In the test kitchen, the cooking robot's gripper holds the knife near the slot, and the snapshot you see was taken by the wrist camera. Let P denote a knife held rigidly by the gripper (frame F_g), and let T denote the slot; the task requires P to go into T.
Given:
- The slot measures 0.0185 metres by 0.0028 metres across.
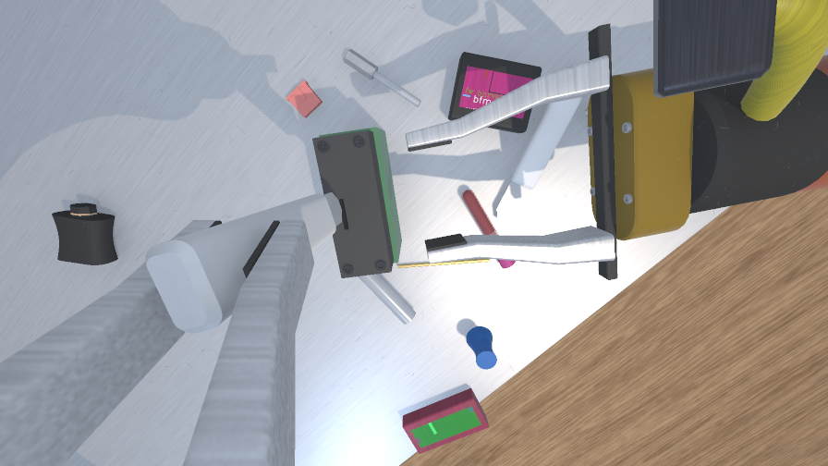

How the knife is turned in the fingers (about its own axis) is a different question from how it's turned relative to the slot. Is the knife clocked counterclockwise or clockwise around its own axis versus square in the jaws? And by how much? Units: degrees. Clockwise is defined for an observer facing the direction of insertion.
counterclockwise, 16 deg
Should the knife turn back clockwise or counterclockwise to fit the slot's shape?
clockwise
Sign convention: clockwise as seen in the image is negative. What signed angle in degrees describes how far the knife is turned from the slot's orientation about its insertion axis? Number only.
8
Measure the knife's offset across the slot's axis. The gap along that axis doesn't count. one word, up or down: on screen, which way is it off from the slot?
up
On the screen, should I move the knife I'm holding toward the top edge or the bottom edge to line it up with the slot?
bottom
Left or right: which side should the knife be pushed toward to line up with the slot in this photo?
right
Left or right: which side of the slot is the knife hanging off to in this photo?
left
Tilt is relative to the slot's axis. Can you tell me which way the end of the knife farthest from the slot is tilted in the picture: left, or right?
Left
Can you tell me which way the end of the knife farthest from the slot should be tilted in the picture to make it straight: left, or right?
Right
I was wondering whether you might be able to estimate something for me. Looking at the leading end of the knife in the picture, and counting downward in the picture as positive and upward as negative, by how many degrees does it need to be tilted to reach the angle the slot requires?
-2°
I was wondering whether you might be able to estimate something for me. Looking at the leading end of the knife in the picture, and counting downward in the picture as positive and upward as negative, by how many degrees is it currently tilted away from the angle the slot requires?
+2°
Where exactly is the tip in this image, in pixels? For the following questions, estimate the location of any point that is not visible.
(339,205)
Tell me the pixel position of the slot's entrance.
(343,214)
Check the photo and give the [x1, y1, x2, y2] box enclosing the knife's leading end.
[337, 199, 342, 211]
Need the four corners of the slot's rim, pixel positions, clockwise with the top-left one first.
(338,199), (343,198), (349,229), (344,230)
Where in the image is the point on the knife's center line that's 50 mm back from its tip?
(307,222)
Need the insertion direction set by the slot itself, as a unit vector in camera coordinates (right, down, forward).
[0.01, -0.25, 0.97]
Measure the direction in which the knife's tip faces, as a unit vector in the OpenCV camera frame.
[0.05, -0.23, 0.97]
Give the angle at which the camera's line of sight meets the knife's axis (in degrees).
18 deg
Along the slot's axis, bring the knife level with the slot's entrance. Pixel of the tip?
(341,204)
